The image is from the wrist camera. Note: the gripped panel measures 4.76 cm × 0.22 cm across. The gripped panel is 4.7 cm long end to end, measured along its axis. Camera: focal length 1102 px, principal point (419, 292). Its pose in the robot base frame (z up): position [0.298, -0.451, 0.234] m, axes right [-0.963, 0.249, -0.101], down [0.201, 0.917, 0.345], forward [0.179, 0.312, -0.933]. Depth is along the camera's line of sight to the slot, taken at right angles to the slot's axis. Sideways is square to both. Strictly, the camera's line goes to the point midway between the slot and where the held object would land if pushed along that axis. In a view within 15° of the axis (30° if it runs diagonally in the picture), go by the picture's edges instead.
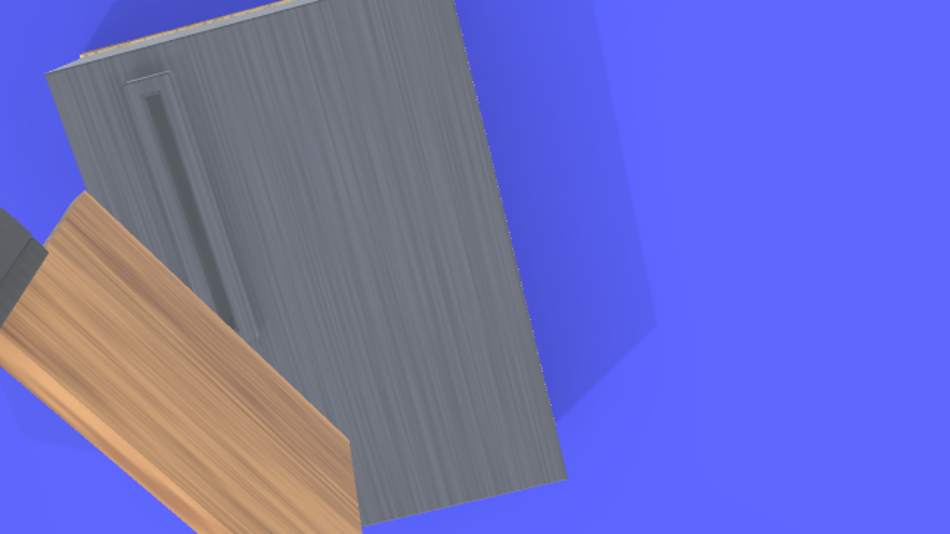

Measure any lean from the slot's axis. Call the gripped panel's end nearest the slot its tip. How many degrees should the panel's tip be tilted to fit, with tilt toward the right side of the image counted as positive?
6°

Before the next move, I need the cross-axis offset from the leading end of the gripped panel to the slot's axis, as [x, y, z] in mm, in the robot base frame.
[17.5, 0.1, 2.0]

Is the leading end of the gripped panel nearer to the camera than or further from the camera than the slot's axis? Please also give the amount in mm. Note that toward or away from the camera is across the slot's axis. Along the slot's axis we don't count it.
nearer, 13 mm

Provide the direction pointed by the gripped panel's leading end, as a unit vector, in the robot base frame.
[0.22, -0.04, -0.97]

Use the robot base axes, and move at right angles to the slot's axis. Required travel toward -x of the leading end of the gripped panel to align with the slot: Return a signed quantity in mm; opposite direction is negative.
-18

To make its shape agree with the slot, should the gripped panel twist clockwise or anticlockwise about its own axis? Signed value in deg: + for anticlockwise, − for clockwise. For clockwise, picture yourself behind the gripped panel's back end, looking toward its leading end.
-27

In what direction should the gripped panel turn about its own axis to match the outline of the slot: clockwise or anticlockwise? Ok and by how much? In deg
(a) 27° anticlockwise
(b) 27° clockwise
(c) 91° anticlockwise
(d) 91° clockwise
b
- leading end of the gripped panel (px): (218, 326)
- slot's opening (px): (191, 217)
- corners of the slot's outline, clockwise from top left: (144, 97), (157, 94), (236, 329), (223, 333)
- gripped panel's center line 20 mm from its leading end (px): (209, 390)
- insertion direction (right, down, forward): [-0.01, -0.32, 0.95]
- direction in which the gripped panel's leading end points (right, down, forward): [-0.12, -0.33, 0.94]
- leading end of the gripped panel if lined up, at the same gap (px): (88, 359)
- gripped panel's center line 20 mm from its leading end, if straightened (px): (189, 389)
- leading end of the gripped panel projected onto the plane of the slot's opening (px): (279, 194)
